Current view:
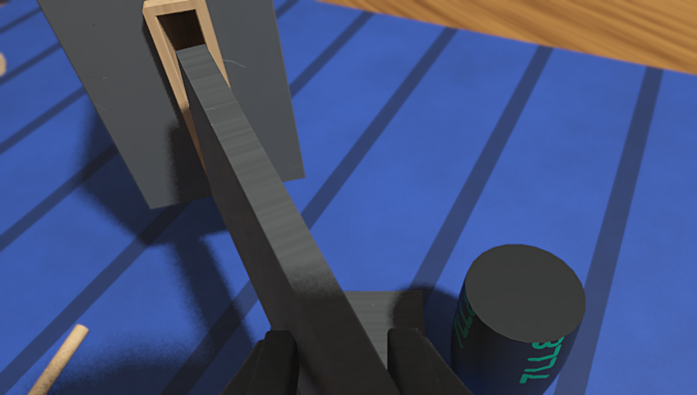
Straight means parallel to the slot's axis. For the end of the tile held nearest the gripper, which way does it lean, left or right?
right

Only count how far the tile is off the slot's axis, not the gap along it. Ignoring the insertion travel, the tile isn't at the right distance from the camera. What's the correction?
Bring it closer to the camera.

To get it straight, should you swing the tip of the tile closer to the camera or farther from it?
farther

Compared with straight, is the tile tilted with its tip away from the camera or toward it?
It's tilted with its tip toward the camera.

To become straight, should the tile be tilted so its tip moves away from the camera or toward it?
It should be tilted so its tip moves away from the camera.

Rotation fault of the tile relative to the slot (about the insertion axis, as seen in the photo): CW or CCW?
CW

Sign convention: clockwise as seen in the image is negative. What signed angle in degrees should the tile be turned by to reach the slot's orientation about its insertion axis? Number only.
5

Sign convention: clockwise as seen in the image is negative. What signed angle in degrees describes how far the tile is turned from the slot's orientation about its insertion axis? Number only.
-5
